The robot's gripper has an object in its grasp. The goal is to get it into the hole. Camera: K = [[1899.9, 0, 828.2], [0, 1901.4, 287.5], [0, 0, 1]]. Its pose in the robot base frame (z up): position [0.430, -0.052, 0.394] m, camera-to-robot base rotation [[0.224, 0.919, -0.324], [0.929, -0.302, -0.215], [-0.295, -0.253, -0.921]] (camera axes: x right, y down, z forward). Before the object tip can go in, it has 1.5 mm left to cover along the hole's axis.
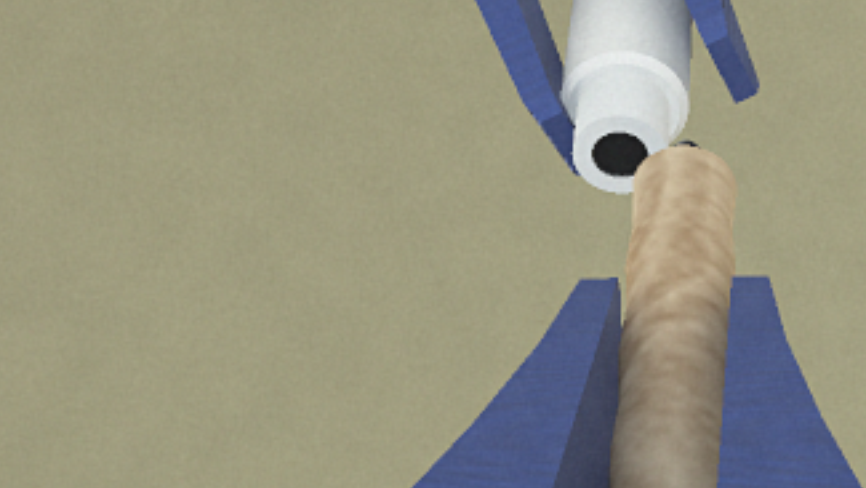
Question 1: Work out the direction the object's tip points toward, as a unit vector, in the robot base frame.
[-0.83, -0.01, -0.56]

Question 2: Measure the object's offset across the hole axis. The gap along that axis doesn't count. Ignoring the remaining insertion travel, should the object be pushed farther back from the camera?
Yes.

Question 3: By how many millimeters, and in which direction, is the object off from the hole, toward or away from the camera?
2.0 mm toward the camera

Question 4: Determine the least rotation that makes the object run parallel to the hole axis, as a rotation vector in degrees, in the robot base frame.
[0, 2, -1]

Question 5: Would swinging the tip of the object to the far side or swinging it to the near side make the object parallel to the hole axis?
Near side

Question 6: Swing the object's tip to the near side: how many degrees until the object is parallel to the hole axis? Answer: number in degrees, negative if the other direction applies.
2.2

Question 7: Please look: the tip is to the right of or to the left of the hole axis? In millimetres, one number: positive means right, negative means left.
5.3

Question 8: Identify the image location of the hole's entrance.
(620, 155)

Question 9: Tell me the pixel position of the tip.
(686, 151)

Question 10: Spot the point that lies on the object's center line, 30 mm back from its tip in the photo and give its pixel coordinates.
(674, 400)

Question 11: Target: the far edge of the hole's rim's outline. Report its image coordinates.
(619, 176)

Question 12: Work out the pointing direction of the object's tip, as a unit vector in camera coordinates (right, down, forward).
[-0.03, -0.61, 0.79]

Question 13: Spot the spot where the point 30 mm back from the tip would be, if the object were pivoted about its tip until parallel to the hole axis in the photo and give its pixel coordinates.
(675, 412)

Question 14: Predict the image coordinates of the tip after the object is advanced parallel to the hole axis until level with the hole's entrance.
(686, 140)
